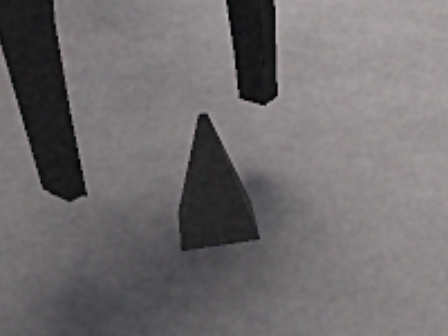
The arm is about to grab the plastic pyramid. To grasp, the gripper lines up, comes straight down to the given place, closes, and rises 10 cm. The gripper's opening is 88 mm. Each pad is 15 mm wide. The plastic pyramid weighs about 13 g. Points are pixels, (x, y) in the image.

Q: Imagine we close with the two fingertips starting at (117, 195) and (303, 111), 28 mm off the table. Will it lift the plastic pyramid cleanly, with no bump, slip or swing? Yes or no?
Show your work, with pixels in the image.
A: Way in: clear.
The fingers overlap it by 18 mm from their tips.
Width at the pads: 17 mm
Once gripped, the pads press on it about 20° from head-on.
Weight: about 13 g
Center of mass: (213, 196), 1 mm horizontally from the middle of where it's gripped
The pads can hold that.
Answer: Yes
